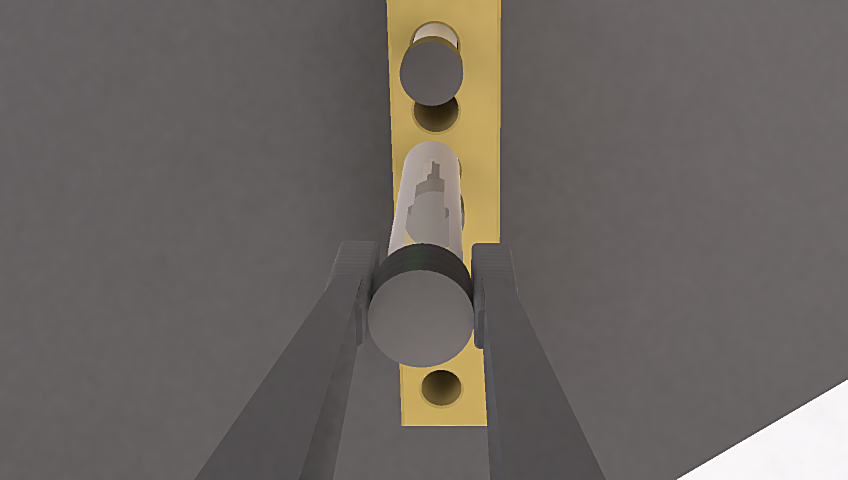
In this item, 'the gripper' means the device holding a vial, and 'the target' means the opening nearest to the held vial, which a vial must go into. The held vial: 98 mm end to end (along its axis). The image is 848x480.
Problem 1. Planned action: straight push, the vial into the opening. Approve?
Yes. It's lined up and straight, so guide it straight in.
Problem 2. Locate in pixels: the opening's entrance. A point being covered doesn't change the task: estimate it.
[436, 110]
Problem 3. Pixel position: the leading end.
[431, 167]
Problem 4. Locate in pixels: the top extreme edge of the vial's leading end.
[431, 142]
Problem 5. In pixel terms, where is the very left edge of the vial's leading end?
[406, 166]
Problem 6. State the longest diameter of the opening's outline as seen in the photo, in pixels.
45 px
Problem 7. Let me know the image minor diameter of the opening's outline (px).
44 px
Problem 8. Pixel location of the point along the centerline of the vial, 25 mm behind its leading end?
[429, 193]
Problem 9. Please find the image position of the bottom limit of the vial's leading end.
[431, 191]
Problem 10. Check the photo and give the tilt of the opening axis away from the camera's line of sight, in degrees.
12°
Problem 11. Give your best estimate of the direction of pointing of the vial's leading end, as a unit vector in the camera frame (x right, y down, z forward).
[0.03, -0.33, 0.94]
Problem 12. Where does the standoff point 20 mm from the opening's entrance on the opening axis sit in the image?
[435, 123]
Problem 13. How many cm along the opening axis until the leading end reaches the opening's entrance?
Hard to tell from nearly end-on: about 5.2 to 8.5 cm. A side view would help.
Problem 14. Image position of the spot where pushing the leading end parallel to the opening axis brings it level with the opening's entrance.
[436, 110]
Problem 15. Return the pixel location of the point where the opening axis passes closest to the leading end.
[431, 166]
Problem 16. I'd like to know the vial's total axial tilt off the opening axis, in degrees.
0°
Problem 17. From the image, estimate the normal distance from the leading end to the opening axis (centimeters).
0.0 cm
